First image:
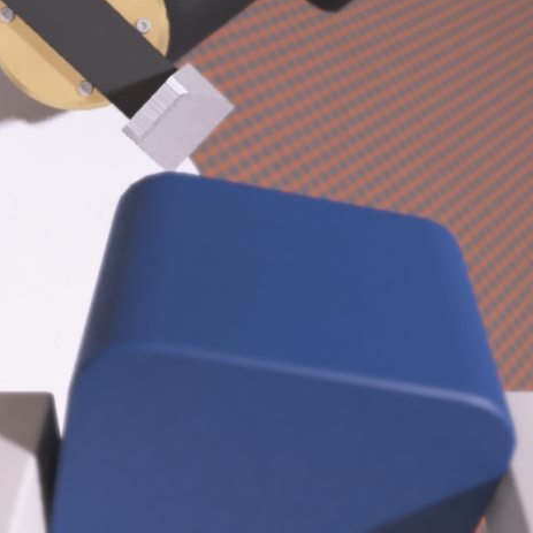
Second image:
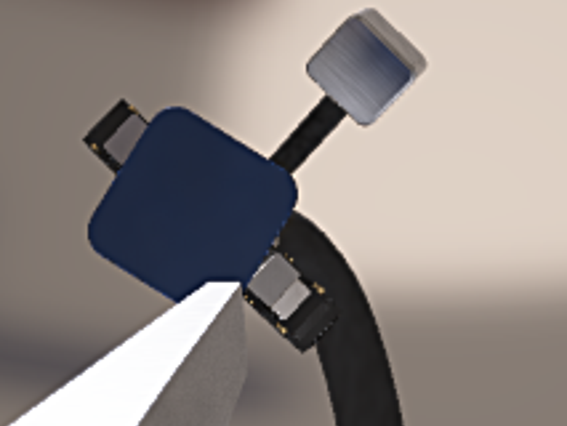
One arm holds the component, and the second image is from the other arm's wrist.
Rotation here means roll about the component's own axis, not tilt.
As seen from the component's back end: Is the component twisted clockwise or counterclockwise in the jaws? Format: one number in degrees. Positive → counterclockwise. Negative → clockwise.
-12.2
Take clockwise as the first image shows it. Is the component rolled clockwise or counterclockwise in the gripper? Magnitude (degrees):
Clockwise, 12.2°
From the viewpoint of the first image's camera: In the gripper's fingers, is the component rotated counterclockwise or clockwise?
Clockwise
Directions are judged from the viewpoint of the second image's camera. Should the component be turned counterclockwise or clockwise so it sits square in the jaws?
Clockwise
